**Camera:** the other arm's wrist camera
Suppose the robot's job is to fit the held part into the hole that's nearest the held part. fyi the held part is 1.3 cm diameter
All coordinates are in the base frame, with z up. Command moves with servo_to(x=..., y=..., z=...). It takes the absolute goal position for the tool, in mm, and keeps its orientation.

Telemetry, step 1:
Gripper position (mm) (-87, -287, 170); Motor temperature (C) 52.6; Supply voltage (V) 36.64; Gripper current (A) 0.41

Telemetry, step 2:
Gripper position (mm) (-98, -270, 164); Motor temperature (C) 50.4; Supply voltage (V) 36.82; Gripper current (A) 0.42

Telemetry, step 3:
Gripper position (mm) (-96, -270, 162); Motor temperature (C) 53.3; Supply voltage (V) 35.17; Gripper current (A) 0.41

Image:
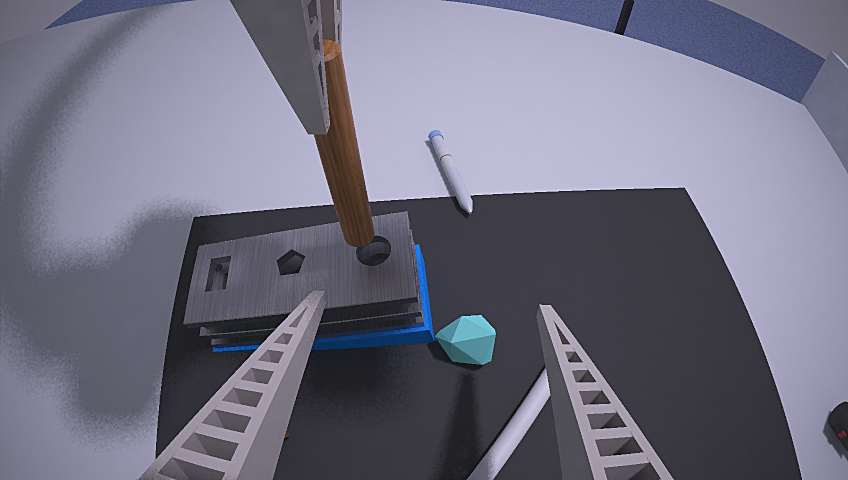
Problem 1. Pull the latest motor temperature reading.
53.3 C

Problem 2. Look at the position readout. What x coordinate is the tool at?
-96 mm

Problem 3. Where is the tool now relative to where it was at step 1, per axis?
(-9, 17, -8)
